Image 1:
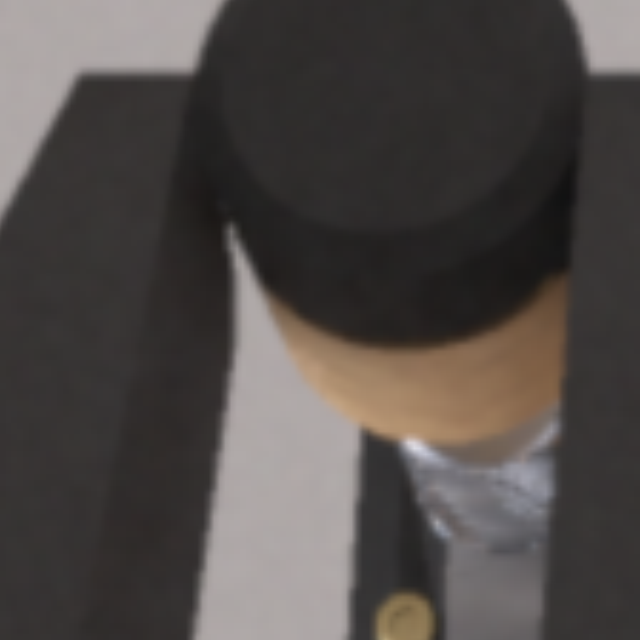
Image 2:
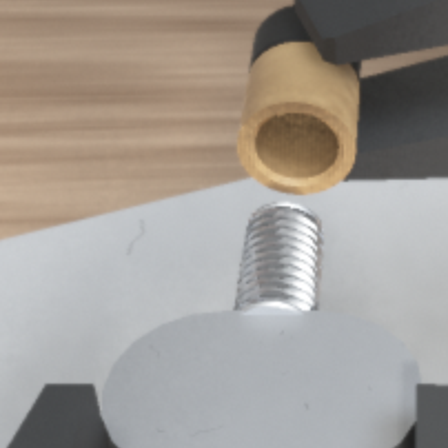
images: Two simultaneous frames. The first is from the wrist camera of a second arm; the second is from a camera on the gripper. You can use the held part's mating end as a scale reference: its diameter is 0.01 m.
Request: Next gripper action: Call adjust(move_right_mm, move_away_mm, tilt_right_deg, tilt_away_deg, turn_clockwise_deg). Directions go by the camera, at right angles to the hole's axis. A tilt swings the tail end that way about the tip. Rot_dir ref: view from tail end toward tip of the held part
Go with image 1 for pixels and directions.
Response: adjust(0.0, -0.2, 0, 0, 0)
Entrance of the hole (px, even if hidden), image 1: (447, 272)
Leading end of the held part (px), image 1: (479, 371)
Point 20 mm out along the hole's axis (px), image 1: (487, 399)
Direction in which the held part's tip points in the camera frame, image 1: [0.00, -0.46, -0.89]
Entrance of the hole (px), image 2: (296, 149)
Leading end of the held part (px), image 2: (285, 229)
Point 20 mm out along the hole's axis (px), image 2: (284, 251)
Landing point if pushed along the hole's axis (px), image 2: (294, 149)
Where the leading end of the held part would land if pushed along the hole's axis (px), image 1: (447, 268)
